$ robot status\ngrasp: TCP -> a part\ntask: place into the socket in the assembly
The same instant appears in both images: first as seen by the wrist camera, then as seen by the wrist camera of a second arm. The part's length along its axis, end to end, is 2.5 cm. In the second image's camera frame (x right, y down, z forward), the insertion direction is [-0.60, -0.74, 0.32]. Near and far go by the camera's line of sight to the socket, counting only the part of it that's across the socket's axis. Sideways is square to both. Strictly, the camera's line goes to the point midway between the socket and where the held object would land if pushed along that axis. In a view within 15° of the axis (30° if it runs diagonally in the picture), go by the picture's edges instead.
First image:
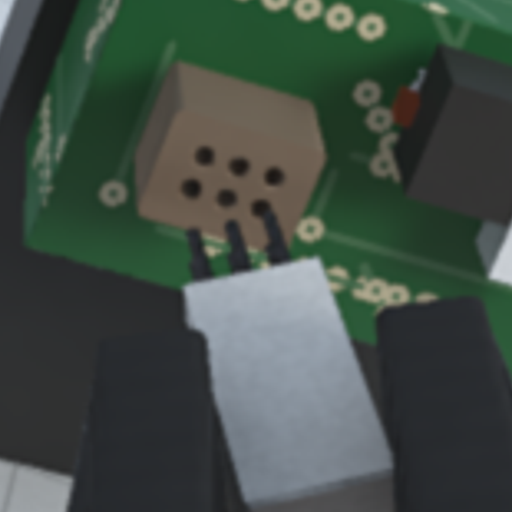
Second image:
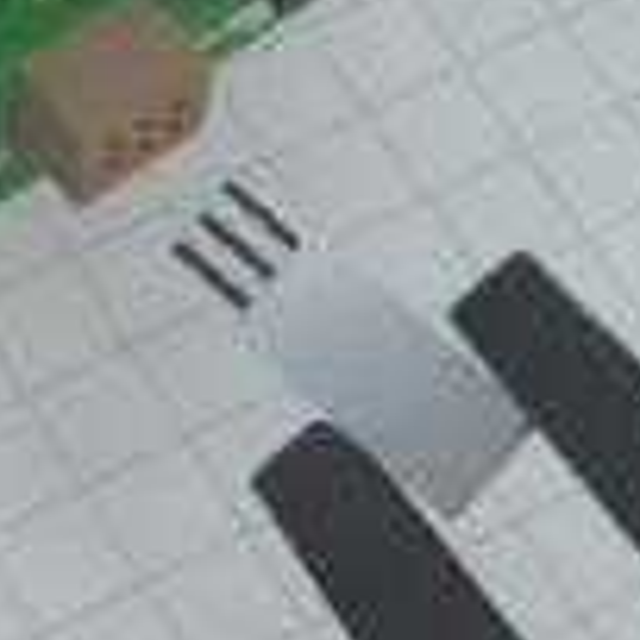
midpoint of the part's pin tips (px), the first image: (232,240)
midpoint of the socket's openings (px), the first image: (232,183)
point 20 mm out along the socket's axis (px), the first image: (257,344)
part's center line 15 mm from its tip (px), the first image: (283,399)
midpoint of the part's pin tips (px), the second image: (203,217)
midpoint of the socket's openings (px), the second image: (143,137)
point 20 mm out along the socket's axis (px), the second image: (334,352)
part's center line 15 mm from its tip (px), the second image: (374,365)
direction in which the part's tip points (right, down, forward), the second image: [-0.73, -0.67, 0.18]
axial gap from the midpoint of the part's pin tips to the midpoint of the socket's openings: 6.9 mm
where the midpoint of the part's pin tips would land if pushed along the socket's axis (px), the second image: (139,144)
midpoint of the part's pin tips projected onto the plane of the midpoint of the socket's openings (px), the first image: (224,189)
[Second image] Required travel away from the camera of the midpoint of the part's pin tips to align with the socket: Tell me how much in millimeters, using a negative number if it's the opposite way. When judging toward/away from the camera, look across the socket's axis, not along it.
-0.4
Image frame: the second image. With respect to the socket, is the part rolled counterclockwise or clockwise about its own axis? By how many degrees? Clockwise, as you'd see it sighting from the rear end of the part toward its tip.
counterclockwise, 26°
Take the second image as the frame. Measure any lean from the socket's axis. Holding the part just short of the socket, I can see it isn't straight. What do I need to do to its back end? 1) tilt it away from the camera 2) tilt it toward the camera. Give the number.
2
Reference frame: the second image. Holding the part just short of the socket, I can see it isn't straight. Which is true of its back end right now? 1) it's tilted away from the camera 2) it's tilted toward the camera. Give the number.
1
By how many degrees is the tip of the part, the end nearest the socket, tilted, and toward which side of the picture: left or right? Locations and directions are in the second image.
7° to the left
